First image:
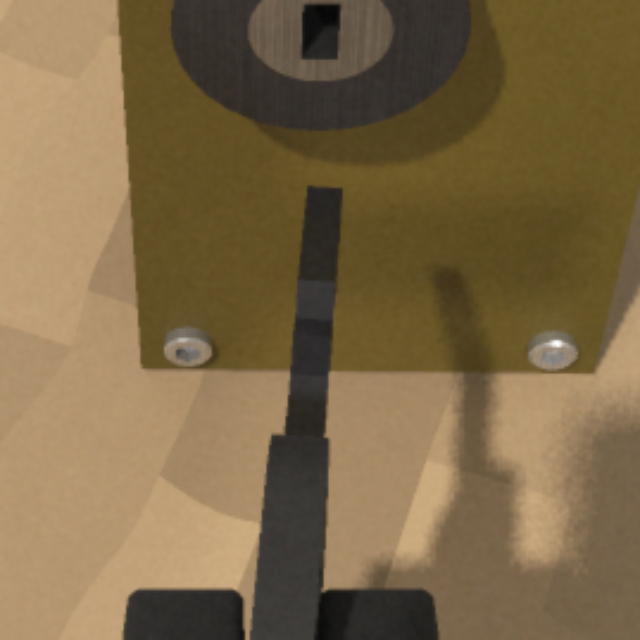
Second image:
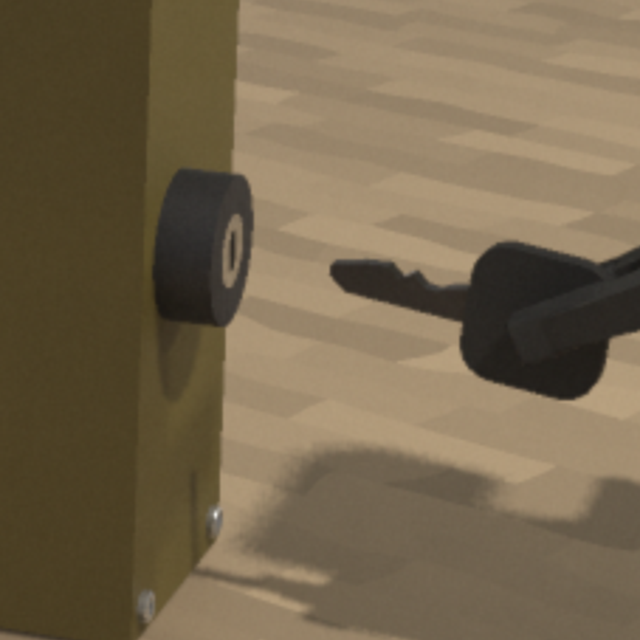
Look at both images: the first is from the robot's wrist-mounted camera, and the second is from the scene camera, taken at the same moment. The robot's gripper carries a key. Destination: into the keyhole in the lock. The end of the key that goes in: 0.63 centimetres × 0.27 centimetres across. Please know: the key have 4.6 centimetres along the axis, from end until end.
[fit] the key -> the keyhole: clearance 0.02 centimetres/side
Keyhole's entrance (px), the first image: (320, 31)
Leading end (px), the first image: (325, 193)
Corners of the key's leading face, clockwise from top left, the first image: (307, 185), (342, 188), (342, 201), (307, 199)
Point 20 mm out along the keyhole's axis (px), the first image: (325, 219)
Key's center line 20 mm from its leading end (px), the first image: (304, 435)
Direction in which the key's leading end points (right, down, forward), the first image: [0.09, -0.74, 0.66]
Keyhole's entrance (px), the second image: (232, 250)
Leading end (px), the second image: (332, 267)
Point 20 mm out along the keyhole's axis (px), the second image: (350, 265)
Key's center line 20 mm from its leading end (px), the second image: (449, 297)
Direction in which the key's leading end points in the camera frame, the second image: [-0.89, -0.24, 0.38]
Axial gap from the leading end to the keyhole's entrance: 17.0 mm
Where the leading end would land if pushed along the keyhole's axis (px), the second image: (232, 254)
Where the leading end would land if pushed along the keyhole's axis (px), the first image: (321, 37)
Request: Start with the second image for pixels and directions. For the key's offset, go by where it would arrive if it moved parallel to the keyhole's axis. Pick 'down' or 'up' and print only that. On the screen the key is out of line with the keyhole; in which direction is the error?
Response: down
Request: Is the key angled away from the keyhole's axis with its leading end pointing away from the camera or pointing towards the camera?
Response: Away
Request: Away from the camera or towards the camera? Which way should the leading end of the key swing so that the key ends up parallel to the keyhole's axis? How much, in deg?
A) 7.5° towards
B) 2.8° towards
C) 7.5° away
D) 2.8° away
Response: B
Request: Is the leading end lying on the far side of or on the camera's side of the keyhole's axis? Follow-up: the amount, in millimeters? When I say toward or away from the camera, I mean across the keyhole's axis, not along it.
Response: 0.3 mm to the far side
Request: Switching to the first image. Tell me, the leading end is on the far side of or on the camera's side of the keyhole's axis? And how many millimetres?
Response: 0.7 mm to the far side
